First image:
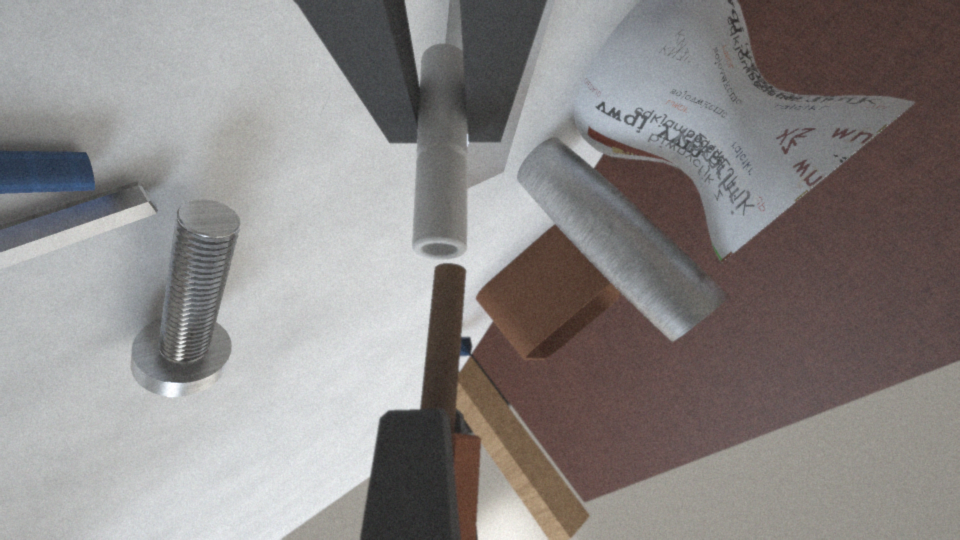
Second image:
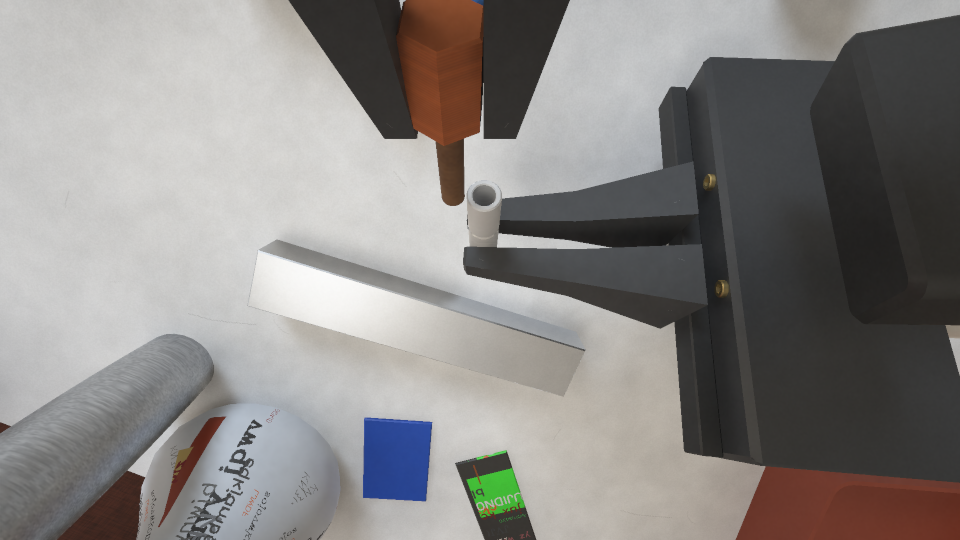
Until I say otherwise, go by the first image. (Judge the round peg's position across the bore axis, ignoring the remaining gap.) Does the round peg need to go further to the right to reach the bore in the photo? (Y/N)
N

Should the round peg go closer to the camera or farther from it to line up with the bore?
Closer

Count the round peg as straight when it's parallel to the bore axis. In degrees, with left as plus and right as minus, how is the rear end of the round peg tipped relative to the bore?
+3.9°

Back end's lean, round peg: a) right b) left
b

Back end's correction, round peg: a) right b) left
a
